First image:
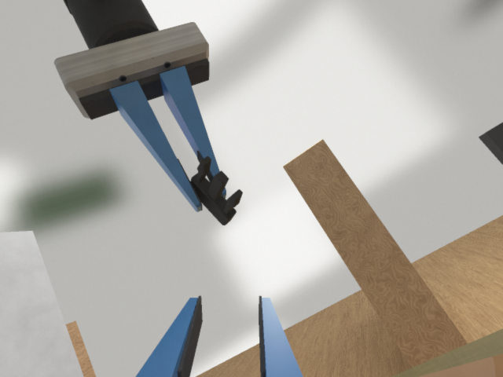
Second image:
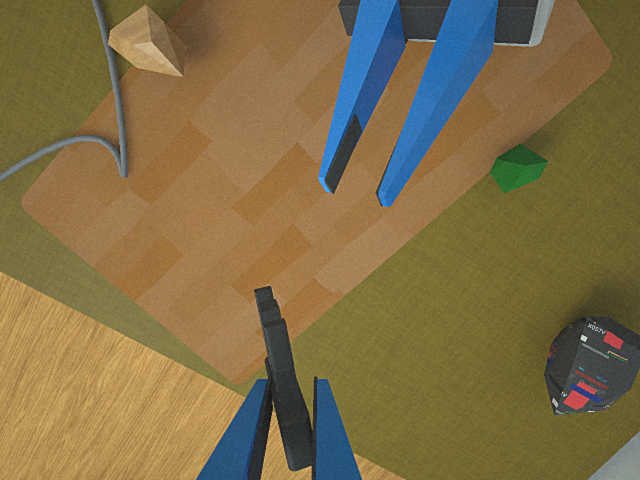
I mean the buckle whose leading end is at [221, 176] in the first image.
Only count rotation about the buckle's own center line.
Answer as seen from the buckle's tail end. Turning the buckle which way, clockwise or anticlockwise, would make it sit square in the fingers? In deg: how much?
Anticlockwise, 15°
